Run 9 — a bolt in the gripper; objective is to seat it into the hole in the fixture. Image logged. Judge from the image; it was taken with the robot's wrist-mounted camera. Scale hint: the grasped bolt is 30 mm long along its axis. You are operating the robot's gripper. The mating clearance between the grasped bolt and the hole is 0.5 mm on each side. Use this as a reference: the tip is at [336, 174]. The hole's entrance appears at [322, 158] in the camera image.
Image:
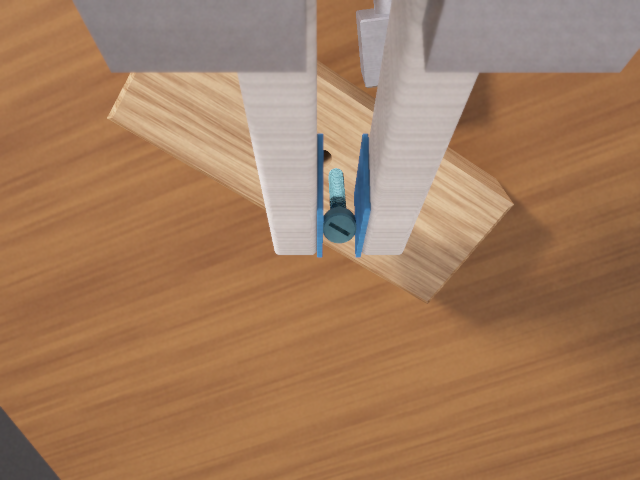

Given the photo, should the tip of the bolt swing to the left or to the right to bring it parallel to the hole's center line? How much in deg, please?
0 deg

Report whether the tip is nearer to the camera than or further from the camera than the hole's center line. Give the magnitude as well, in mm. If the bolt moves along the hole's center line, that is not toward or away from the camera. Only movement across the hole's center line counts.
further, 2.0 mm

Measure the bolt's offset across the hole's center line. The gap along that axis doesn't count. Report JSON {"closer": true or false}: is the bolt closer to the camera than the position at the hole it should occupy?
{"closer": false}

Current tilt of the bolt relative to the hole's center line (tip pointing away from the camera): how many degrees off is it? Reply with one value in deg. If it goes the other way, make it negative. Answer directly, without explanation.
-2

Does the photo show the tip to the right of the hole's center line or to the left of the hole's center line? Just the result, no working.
right
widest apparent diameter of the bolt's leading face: 15 px
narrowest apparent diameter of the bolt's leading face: 13 px
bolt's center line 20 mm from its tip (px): [338, 208]
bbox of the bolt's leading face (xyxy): [328, 167, 343, 181]
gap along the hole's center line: 7.4 mm
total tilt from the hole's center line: 2 deg
